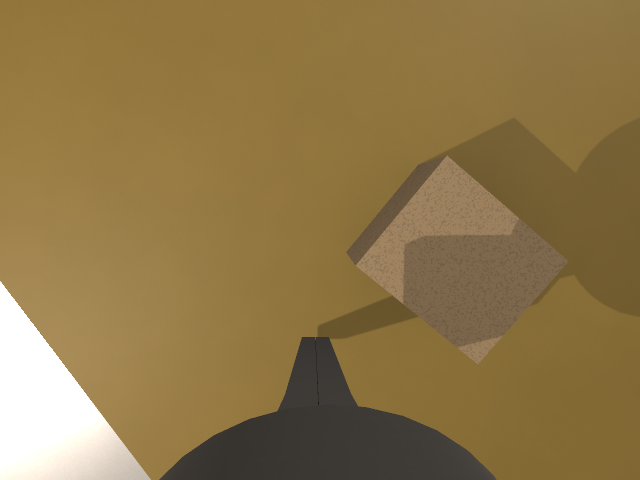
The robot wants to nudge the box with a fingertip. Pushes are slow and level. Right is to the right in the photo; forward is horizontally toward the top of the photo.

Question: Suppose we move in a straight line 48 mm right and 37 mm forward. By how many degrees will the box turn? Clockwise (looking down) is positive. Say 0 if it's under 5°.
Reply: 0
